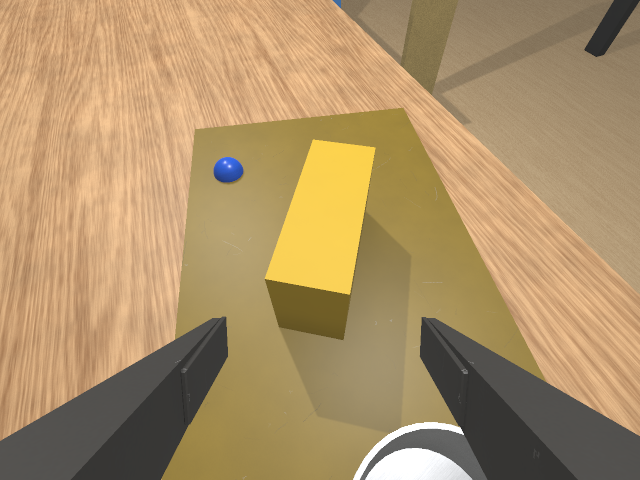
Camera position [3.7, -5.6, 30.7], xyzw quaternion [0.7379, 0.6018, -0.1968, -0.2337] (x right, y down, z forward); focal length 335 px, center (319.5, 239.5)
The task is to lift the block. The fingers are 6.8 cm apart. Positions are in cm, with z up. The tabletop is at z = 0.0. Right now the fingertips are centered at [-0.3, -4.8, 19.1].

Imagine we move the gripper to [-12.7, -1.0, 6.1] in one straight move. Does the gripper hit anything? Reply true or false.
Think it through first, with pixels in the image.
Path of the gripper's tip: [323, 336] to [336, 245]
Height above the table: 19.1 cm to 6.1 cm
After 13.0 cm, a finger hits the block at [288, 268].
Answer: true

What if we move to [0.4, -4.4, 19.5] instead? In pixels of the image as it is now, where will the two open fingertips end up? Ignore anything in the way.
[236, 352] and [441, 353]

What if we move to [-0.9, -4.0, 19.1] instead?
[248, 317] and [435, 317]

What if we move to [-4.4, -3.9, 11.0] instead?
[270, 316] and [379, 316]

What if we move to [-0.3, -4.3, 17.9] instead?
[249, 345] and [425, 345]

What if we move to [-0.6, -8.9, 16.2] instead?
[143, 375] and [306, 375]

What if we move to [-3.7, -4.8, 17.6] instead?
[232, 275] and [384, 275]

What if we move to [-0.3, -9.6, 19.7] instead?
[73, 359] and [283, 359]

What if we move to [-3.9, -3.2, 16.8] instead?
[270, 275] and [413, 275]
